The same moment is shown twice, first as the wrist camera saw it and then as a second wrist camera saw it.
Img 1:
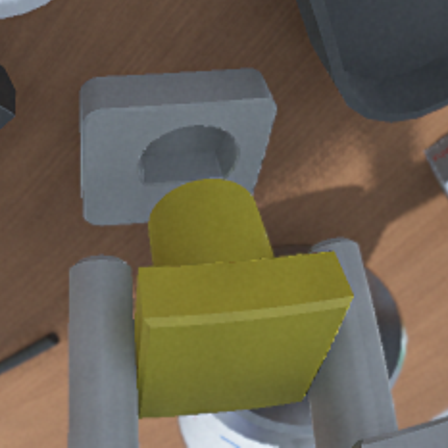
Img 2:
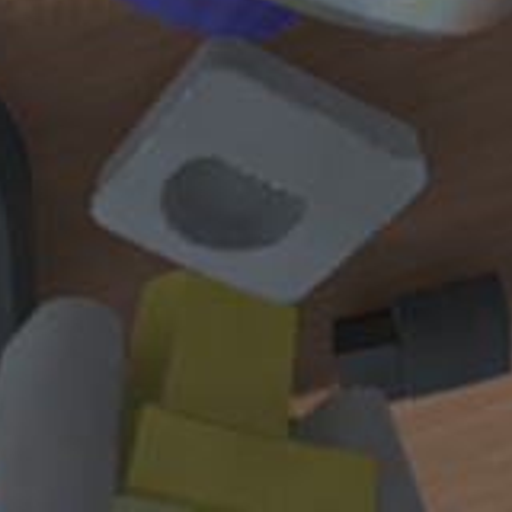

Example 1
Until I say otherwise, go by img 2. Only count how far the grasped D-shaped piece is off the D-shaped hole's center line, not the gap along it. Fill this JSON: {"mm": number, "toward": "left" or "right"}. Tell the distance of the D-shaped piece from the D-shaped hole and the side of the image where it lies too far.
{"mm": 1, "toward": "left"}
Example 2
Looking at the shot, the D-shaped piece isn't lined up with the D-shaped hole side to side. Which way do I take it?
Right
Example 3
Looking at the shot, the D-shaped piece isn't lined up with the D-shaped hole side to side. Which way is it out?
Left
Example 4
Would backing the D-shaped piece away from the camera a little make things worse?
Yes
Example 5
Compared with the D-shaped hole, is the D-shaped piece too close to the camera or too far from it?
Too far
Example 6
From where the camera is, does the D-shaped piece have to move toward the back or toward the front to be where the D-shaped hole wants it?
front
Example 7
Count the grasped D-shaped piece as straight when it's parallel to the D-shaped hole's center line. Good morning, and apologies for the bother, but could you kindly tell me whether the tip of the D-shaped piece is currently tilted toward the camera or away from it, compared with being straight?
Toward
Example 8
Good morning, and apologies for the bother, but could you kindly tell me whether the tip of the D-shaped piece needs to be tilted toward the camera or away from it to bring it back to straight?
Away
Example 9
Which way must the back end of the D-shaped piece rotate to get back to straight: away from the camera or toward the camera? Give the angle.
Toward the camera, 10°
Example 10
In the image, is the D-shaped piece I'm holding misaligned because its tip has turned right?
Yes
